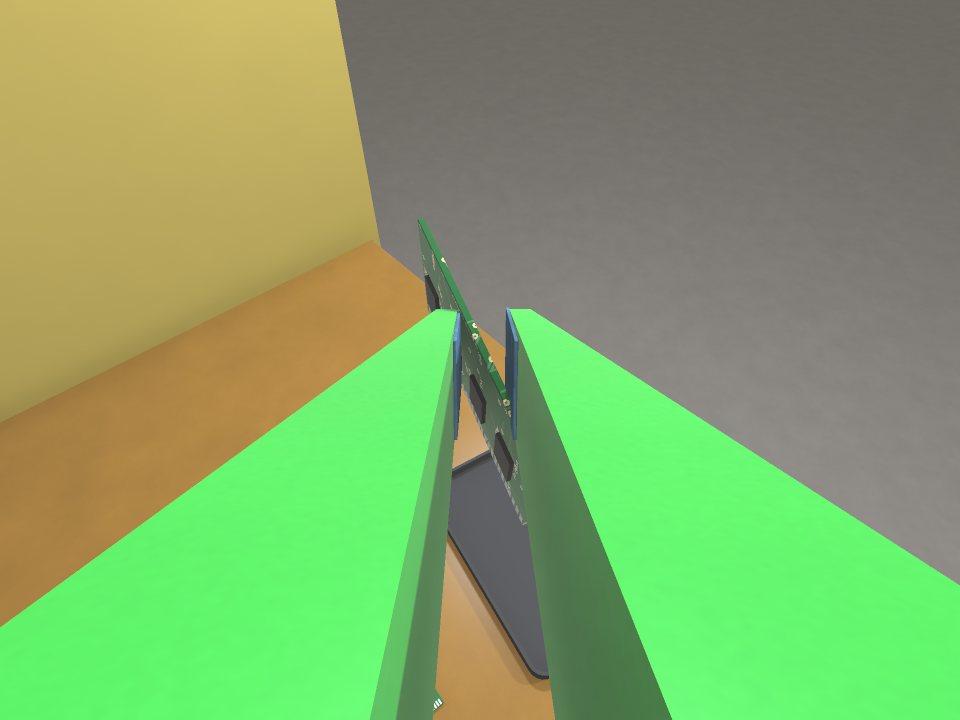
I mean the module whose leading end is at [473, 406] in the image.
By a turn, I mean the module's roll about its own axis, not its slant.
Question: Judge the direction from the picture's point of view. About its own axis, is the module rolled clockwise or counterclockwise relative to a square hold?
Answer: Counterclockwise
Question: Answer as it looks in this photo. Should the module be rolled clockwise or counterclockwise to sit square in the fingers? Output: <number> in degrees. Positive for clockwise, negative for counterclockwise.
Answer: 22
